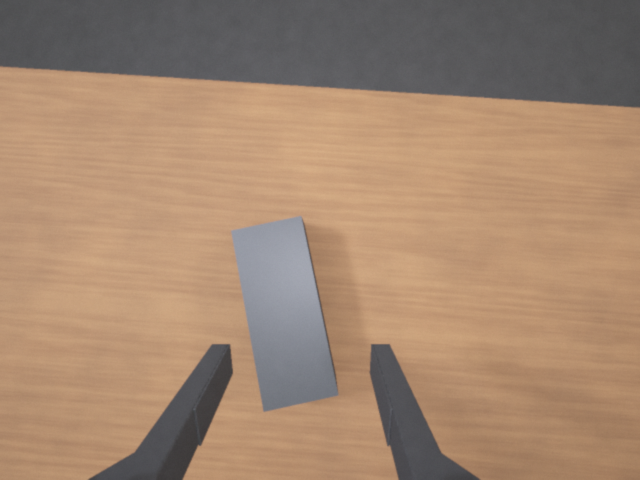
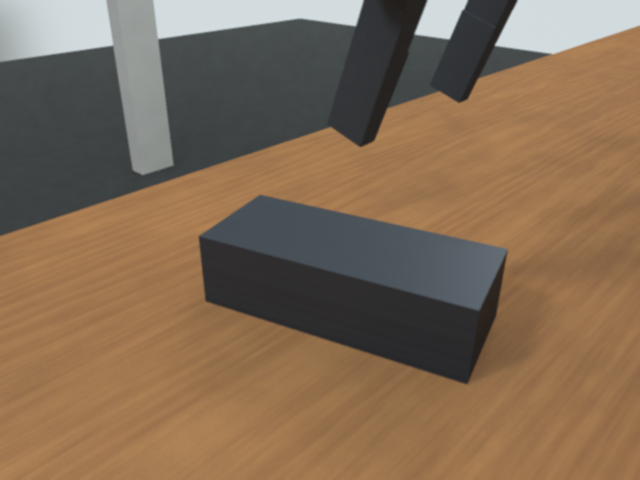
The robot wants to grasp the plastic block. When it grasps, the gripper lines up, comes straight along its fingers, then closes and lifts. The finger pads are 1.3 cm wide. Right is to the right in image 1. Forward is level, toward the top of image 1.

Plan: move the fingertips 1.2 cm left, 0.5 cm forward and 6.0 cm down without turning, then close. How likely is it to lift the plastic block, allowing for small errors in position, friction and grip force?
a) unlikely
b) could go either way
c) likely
c
